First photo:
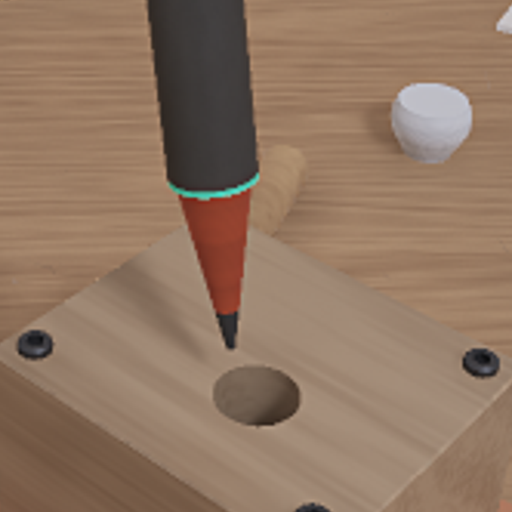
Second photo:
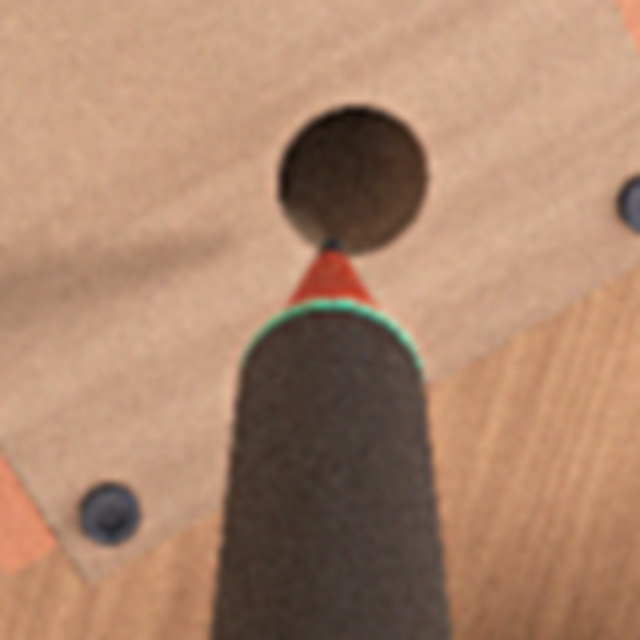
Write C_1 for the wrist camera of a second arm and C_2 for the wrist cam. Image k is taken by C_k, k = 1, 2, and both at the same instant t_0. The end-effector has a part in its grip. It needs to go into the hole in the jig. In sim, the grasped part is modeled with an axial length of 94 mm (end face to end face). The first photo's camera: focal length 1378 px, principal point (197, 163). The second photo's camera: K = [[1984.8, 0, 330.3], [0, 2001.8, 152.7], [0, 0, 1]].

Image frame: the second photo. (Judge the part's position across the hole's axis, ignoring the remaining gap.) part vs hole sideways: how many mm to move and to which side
3.4 mm, right

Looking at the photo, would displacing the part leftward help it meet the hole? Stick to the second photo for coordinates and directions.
No

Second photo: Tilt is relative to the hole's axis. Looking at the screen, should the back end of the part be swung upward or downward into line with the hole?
upward

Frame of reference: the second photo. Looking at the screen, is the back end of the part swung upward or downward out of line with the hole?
downward

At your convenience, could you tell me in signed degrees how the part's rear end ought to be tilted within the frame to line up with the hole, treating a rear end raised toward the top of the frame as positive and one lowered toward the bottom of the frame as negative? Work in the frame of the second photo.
+3.4°

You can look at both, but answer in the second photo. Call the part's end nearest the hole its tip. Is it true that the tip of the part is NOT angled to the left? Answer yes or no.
yes

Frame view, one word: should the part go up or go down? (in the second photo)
up
